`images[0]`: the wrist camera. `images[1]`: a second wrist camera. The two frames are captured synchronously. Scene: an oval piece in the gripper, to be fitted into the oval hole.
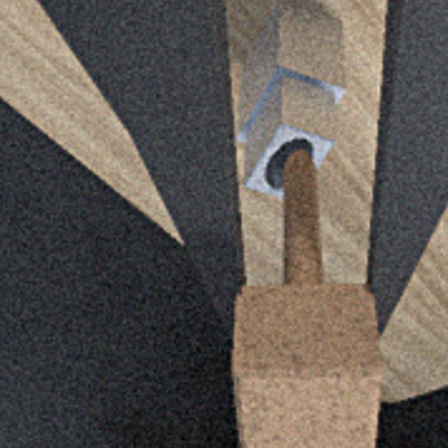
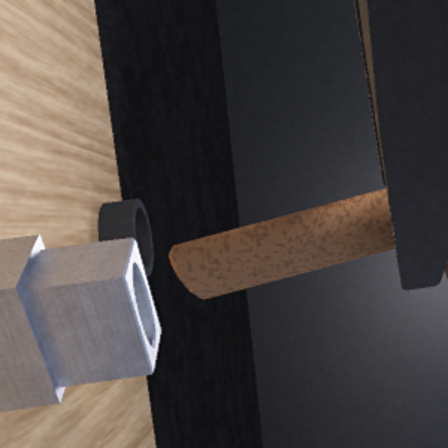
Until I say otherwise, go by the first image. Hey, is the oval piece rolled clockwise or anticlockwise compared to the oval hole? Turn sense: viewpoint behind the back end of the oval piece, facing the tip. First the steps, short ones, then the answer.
Across its tip, its midline runs from (287, 178) to (312, 178)
Matched to the oval hole, that would run from (288, 174) to (311, 182)
So it's rolled about 25° anticlockwise
Answer: anticlockwise
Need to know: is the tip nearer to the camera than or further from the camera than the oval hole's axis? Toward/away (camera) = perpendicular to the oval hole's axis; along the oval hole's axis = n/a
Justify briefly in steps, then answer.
The first image: tip at (300, 178), oval hole at (288, 165)
The second image: tip at (185, 274), oval hole at (144, 305)
Let g be the gap along the axis, d the offset away from the first image's camera, and s the offset to the right in the first image
s ≈ 2.6 mm
In the first image it looks 2.7 mm out along the axis: 0.71 g + 0.71 d - 0.01 s = 2.7
In the second image it looks 7.7 mm out along the axis: 0.97 g + 0.19 d + 0.12 s = 7.7
Solving: g = 8.5 mm, d = -4.7 mm
Answer: nearer
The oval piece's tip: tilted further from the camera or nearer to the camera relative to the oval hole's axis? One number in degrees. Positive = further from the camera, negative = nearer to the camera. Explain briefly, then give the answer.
Tip at (300, 178)
50 mm back along its center line: (305, 346)
If it were straight, that would be at (299, 381)
The difference has a component of 30.1 px nearer to the camera
At about 3.02 px/mm, that's 30.1 / 3.02 = 10.0 mm
Its back end leans asin(10.0 / 50) = 12° that way, so its tip points further from the camera
Answer: 12
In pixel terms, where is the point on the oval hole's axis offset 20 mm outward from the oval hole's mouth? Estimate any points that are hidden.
(287, 233)
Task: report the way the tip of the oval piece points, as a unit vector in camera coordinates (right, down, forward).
[-0.03, -0.71, 0.70]
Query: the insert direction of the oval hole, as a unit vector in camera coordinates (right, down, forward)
[-0.01, -0.84, 0.55]
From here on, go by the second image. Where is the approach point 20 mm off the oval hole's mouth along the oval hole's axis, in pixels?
(253, 290)
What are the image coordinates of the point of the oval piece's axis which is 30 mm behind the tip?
(343, 232)
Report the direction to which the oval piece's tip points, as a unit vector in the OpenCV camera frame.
[-0.96, 0.26, 0.06]
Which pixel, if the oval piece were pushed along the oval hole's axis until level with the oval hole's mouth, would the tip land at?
(138, 280)
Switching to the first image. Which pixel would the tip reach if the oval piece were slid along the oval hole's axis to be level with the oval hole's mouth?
(300, 150)
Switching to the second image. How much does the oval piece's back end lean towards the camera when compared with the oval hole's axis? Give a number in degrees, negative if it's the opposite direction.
9
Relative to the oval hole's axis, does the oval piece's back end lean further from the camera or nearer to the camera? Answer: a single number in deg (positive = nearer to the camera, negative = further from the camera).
9
